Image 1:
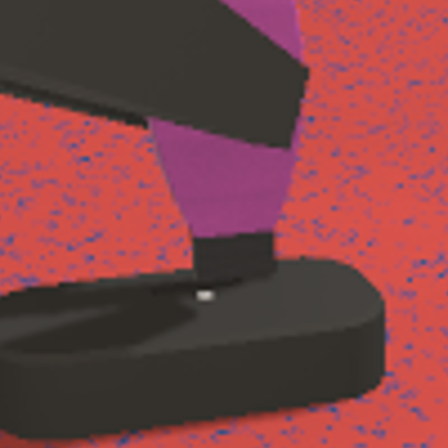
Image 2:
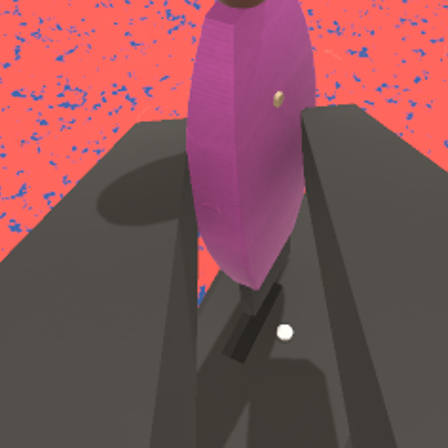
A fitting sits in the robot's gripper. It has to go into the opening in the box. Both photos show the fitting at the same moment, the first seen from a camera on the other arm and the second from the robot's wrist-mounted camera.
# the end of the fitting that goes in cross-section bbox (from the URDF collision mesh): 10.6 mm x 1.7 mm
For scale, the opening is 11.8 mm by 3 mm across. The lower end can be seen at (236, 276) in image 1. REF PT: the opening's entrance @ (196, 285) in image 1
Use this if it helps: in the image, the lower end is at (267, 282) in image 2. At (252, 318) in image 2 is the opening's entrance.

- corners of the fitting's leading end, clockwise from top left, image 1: (196, 279), (272, 271), (275, 273), (198, 282)
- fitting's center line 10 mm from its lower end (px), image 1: (230, 200)
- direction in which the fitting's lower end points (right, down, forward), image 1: [0.04, 0.96, 0.28]
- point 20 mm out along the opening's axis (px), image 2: (264, 223)
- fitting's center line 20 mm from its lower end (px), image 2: (258, 179)
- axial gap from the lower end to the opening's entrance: 0.3 mm
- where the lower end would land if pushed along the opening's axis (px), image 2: (266, 283)
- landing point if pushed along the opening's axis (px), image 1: (236, 279)

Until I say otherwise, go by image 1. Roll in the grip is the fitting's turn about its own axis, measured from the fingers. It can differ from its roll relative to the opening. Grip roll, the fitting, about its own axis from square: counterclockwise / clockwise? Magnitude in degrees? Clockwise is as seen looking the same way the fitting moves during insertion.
30.8 degrees clockwise

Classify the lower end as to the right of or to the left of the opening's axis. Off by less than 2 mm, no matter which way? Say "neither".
right

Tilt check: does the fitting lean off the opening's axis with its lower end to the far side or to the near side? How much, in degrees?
7.1 degrees to the near side

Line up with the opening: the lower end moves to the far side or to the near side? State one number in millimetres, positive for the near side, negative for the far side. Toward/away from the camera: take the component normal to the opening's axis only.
1.7

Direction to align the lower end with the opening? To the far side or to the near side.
near side

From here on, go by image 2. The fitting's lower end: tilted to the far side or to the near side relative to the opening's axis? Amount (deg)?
1.8 degrees to the near side

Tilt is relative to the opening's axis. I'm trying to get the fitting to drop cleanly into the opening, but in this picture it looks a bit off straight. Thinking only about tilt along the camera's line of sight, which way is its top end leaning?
Away from the camera
